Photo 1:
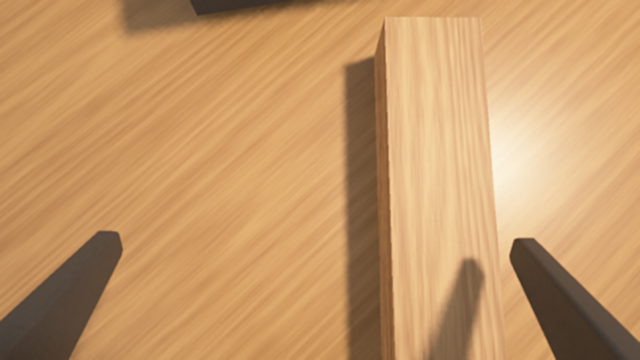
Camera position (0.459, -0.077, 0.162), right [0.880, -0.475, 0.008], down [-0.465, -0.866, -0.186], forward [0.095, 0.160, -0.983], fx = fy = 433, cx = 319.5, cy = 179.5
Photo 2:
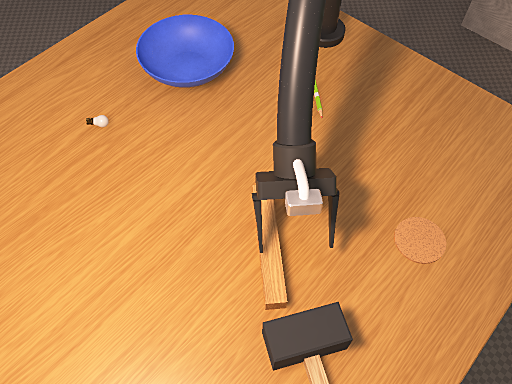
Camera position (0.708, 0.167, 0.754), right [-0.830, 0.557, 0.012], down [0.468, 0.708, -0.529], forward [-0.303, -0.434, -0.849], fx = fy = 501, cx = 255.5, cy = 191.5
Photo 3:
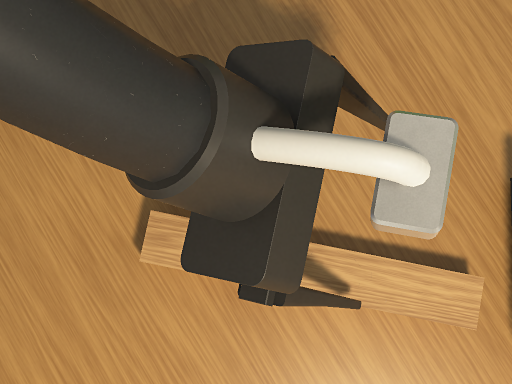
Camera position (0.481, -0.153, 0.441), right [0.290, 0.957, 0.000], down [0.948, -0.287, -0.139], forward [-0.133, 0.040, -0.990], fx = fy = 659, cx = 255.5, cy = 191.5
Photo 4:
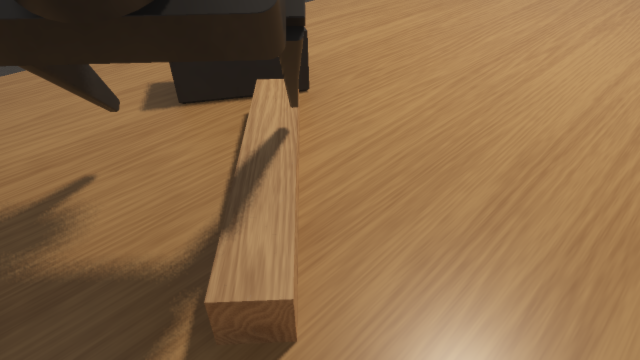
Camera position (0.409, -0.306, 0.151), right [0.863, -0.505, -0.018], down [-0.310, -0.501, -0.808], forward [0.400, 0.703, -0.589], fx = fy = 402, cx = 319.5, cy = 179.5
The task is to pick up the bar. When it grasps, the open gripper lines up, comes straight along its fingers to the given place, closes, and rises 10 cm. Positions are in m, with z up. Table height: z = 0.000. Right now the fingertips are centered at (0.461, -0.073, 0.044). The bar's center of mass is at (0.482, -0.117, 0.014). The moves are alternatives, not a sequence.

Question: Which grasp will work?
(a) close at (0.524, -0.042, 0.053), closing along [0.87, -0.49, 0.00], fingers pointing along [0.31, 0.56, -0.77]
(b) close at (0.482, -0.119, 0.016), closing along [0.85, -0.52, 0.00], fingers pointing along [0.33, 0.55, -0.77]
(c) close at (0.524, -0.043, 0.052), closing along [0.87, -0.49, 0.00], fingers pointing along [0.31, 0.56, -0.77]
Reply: (b)
